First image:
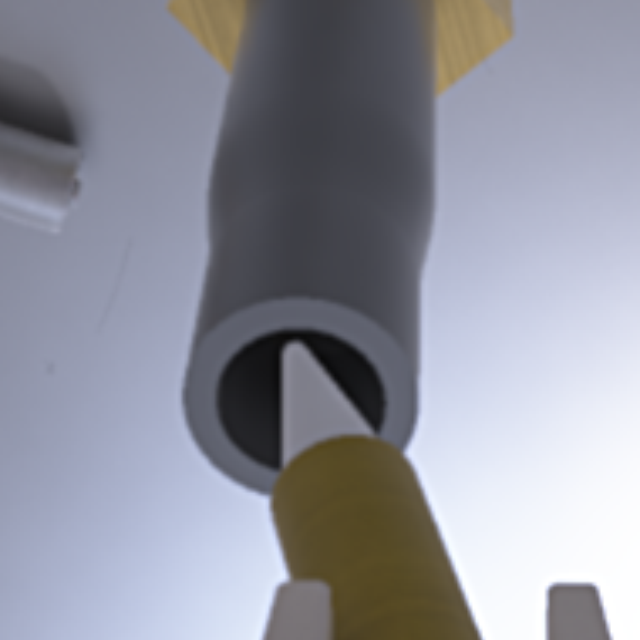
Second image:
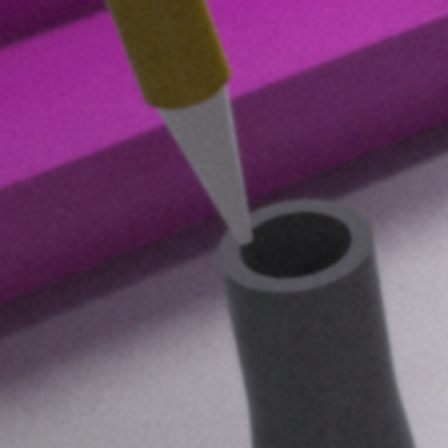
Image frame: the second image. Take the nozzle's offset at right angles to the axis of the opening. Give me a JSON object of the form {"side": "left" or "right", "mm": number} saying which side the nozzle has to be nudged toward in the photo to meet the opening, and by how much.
{"side": "right", "mm": 7.2}
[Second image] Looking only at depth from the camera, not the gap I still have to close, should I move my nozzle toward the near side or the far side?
Toward the far side.
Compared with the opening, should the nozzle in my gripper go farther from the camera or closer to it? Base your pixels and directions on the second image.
It should go farther from the camera.
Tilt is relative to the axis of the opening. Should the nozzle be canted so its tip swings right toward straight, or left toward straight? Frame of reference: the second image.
Left
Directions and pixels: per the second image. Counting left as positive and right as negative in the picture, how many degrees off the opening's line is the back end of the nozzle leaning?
9°
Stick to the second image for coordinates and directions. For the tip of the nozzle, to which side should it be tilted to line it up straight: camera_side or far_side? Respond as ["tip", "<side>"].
["tip", "far_side"]
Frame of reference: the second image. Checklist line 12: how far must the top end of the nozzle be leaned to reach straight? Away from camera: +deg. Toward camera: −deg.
-10°
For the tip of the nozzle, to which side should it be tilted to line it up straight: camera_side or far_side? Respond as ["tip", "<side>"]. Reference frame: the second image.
["tip", "far_side"]
